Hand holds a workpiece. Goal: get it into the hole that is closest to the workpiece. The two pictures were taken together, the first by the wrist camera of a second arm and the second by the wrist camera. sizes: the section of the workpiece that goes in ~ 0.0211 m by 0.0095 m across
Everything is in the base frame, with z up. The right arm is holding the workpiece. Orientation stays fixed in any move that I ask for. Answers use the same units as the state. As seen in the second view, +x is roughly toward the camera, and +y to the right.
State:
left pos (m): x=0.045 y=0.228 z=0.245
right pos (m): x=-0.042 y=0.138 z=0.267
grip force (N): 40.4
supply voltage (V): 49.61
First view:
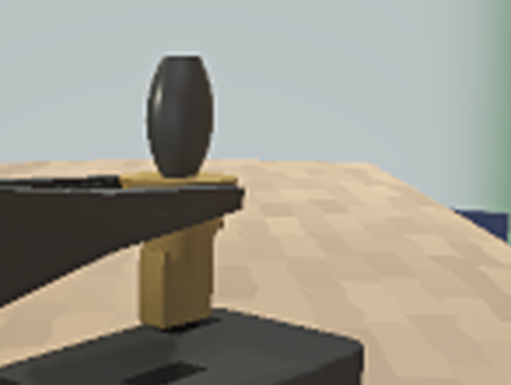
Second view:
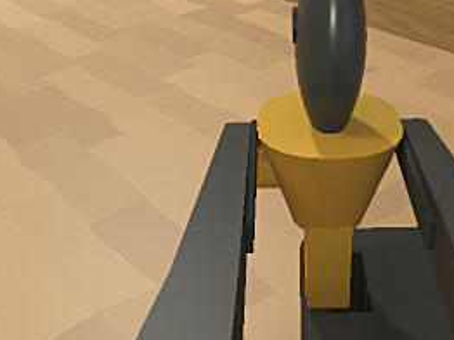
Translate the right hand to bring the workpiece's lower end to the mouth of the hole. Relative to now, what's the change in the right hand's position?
x=0.000 y=0.005 z=0.000

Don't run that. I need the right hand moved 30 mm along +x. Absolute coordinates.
x=-0.012 y=0.138 z=0.267
